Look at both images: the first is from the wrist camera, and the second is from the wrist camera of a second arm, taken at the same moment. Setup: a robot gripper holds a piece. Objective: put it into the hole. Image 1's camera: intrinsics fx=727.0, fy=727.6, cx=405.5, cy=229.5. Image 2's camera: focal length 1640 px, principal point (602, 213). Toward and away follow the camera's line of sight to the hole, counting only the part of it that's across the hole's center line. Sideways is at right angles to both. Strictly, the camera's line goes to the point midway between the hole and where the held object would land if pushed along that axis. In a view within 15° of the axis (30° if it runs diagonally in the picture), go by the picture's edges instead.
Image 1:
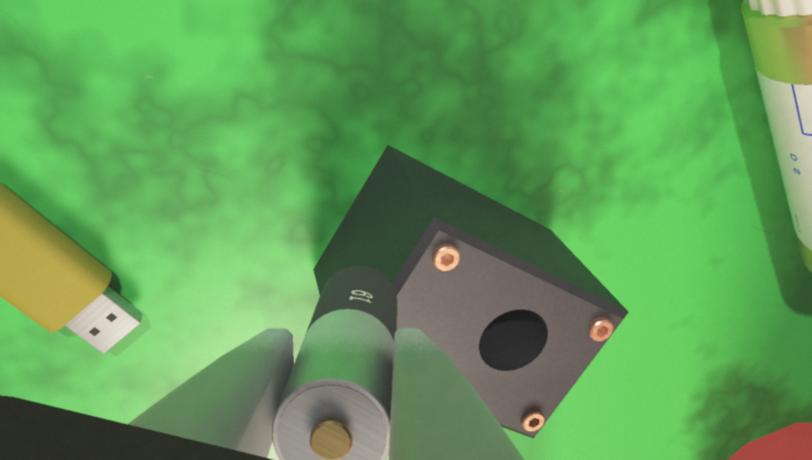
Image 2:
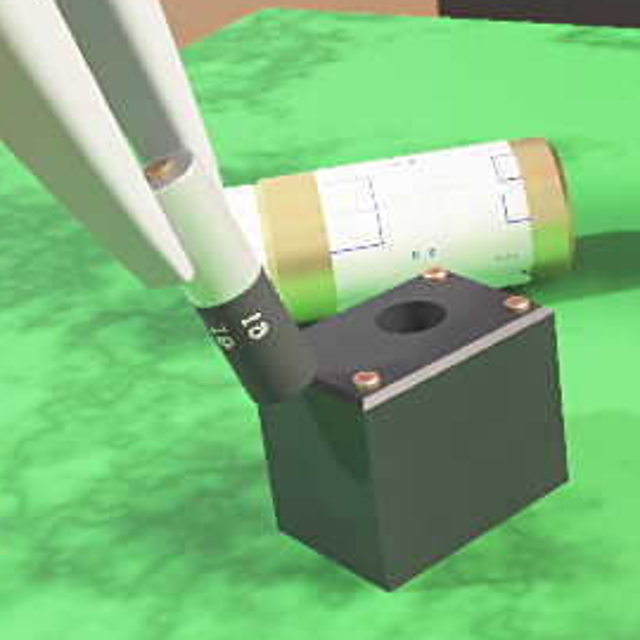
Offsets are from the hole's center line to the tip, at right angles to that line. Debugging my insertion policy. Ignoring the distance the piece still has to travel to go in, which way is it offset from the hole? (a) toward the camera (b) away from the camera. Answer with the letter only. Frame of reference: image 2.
a

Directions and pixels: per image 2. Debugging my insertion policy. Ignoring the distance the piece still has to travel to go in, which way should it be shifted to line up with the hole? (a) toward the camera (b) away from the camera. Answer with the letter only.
b

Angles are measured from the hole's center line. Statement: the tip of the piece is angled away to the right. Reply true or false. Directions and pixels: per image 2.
true

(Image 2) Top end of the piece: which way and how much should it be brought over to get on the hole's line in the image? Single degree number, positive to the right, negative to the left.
18°

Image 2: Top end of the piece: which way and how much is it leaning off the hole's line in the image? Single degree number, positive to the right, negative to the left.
-18°

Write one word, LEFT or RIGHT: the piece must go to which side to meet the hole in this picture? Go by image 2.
RIGHT

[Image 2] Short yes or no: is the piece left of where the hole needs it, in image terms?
Yes

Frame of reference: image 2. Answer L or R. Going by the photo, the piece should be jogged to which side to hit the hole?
R

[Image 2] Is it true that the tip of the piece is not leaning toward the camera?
Yes

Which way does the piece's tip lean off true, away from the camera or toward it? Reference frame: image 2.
Away
